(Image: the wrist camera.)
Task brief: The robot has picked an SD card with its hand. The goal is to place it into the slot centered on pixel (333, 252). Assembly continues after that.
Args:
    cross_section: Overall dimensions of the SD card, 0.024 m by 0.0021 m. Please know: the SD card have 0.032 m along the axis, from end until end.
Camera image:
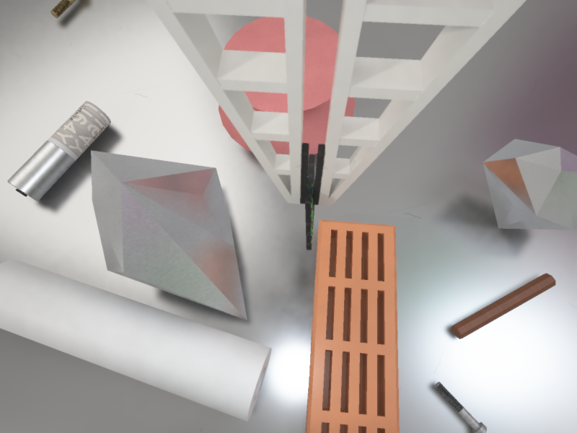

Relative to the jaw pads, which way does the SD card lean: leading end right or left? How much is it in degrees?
Right, 3°
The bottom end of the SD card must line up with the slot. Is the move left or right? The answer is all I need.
Right
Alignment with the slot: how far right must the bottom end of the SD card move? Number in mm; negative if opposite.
12.8
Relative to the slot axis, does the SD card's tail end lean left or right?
Left
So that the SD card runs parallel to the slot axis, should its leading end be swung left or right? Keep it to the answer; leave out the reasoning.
Left
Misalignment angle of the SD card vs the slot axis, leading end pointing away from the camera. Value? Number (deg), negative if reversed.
-13
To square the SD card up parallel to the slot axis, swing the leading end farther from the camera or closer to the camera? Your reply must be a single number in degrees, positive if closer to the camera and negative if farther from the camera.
-13
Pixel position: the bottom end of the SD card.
(310, 226)
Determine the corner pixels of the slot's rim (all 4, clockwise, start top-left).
(331, 229), (337, 229), (335, 277), (328, 276)
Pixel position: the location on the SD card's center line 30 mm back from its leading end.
(310, 180)
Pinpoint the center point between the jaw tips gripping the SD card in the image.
(309, 199)
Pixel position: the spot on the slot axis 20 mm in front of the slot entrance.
(337, 240)
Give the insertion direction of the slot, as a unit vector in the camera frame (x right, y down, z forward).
[0.02, 0.38, 0.93]
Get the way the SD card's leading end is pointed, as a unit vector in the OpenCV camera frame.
[0.05, 0.59, 0.80]
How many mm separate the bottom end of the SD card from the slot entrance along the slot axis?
32.7 mm
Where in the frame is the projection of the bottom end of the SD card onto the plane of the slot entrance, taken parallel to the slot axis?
(308, 249)
